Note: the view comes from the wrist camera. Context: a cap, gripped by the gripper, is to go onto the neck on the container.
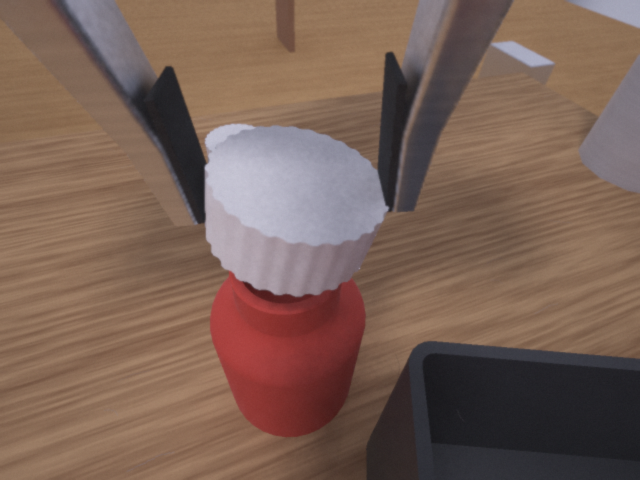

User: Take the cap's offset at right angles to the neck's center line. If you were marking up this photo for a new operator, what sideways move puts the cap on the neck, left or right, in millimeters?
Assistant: Left, 0.9 mm
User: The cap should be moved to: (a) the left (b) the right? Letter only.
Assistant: a
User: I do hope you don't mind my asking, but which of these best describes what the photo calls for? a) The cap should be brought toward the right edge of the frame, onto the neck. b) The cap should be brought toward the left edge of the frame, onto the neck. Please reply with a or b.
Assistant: b
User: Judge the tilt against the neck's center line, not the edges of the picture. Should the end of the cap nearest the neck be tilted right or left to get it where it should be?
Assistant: right
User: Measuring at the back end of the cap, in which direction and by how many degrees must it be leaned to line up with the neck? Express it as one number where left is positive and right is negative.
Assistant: +10.9°
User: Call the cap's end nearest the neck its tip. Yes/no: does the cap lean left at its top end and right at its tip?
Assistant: no
